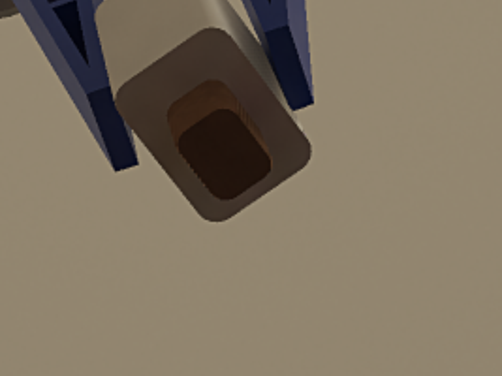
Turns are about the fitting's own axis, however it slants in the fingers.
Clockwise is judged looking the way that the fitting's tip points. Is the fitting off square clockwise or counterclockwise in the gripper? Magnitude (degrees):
Clockwise, 17 deg
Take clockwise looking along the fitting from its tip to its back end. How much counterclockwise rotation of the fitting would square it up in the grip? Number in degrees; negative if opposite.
-17
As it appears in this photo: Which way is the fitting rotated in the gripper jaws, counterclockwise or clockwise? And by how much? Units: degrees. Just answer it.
Counterclockwise, 17 deg
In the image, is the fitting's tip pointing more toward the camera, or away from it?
Toward
